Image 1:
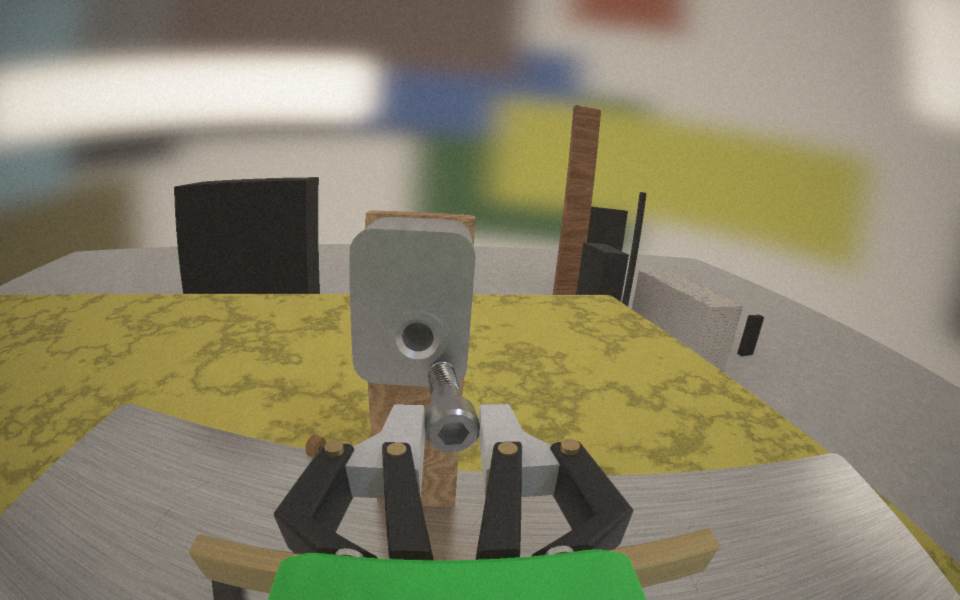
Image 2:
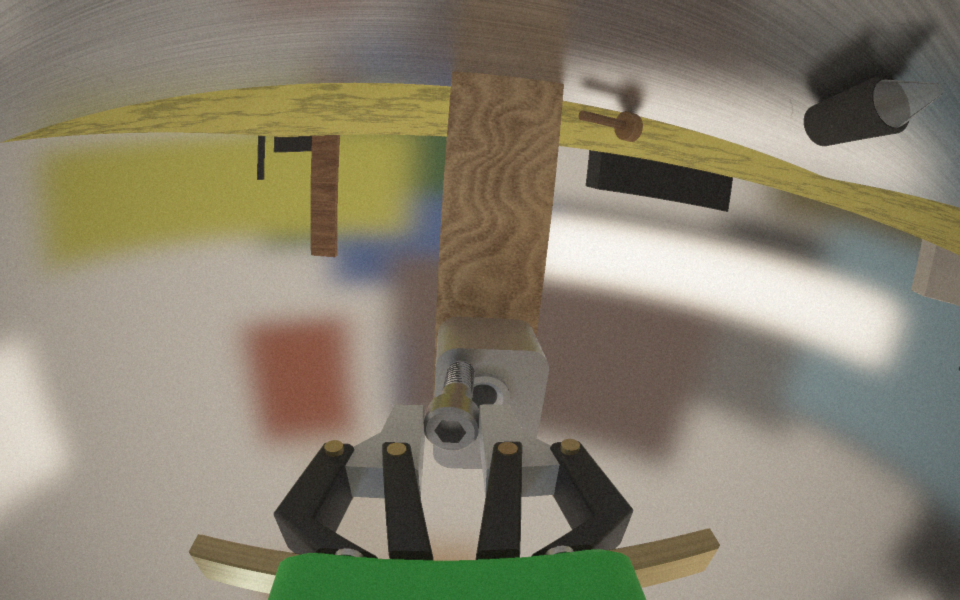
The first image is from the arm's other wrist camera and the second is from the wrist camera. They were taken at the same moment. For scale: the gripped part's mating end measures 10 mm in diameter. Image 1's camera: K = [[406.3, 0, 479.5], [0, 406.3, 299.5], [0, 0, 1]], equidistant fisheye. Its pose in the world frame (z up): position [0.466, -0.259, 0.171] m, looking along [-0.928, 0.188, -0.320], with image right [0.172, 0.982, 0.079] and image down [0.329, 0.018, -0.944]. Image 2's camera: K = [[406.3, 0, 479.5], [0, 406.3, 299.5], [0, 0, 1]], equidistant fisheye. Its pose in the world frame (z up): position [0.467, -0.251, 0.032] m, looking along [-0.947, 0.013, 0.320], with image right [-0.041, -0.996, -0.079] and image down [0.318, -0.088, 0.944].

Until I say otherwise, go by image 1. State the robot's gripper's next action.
Tilt the gripped part's back end 6° to the left, pivoting on its tip. Shift the gripped part 9.5 mm to the left and 11.3 mm toward the viewer. Then guide it straight in.
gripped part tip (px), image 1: [441, 373]
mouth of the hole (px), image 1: [417, 339]
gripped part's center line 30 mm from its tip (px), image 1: [451, 424]
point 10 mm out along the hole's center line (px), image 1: [414, 352]
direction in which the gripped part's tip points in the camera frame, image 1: [-0.18, -0.33, 0.93]
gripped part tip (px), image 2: [461, 372]
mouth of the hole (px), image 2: [483, 399]
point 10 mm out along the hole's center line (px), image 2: [485, 415]
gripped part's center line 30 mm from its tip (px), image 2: [451, 422]
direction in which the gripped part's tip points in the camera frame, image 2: [0.05, -0.32, 0.95]
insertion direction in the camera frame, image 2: [-0.07, -0.33, 0.94]
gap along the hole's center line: 1.3 mm
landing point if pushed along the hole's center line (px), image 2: [461, 370]
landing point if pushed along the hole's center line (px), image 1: [441, 371]
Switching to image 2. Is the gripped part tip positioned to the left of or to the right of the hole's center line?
left
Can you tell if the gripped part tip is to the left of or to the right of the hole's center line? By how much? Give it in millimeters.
left, 6.9 mm
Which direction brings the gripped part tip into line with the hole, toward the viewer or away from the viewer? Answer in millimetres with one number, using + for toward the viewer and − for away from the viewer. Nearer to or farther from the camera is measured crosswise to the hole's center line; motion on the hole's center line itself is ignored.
-13.1
